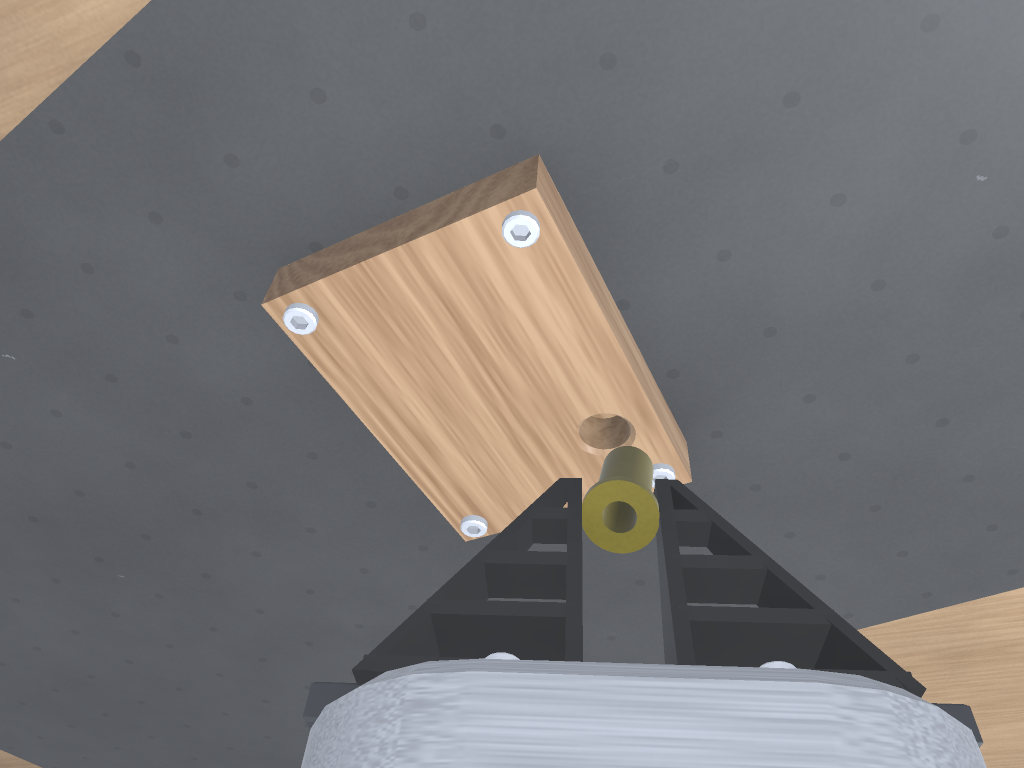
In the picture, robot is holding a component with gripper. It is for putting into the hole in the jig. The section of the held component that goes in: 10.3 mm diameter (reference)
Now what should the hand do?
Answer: Tilt the component's rear end 5° right and 28° to the far side, pivoting on its leading end. Move the component 4.4 mm left and 1.4 mm to the near side. Then push it straight in.

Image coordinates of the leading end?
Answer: (627, 469)

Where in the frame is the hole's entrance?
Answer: (604, 435)

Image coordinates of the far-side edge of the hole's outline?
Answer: (605, 452)

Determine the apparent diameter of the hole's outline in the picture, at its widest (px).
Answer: 52

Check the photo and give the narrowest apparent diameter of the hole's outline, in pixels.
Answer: 36

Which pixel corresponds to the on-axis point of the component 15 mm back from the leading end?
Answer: (622, 498)

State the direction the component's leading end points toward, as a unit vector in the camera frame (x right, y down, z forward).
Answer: [0.20, -0.25, 0.95]

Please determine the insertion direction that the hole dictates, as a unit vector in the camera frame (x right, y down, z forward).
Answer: [0.06, -0.67, 0.74]

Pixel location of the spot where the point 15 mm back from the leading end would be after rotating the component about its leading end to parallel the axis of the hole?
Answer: (631, 529)

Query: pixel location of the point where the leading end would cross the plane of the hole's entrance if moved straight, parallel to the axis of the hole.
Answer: (626, 439)

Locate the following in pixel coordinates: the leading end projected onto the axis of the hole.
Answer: (605, 465)
